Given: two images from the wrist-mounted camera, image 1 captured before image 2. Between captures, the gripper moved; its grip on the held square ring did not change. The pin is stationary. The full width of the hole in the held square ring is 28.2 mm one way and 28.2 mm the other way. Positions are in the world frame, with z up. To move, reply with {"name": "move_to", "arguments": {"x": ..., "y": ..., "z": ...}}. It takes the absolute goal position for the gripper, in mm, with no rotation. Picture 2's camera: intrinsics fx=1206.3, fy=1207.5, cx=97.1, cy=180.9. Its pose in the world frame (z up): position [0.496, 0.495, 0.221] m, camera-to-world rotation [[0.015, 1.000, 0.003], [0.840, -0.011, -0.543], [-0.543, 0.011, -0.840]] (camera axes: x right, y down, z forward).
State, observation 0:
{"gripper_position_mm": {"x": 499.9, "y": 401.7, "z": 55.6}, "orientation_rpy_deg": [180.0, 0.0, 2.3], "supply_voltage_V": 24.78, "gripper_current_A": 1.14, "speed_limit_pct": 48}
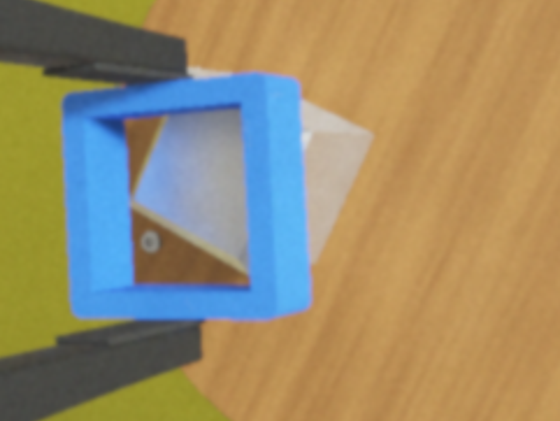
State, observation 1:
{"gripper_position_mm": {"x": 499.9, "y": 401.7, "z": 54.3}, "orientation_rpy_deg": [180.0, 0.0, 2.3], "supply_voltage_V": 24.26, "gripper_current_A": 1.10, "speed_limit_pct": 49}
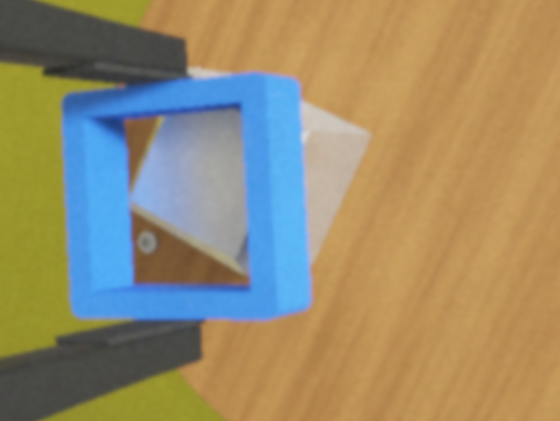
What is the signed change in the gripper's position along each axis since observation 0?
{"x": 0.0, "y": 0.0, "z": -1.3}
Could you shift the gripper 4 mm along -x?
{"name": "move_to", "arguments": {"x": 495.9, "y": 401.7, "z": 54.3}}
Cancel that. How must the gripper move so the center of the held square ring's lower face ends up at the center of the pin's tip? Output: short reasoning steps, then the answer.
Now at {"x": 499.9, "y": 401.7, "z": 54.3}
Move by {"x": -4.8, "y": 0.8, "z": -0.1}
x: 499.9 - 4.8 = 495.1
y: 401.7 + 0.8 = 402.5
z: 54.3 - 0.1 = 54.2
Final answer: {"name": "move_to", "arguments": {"x": 495.1, "y": 402.5, "z": 54.2}}
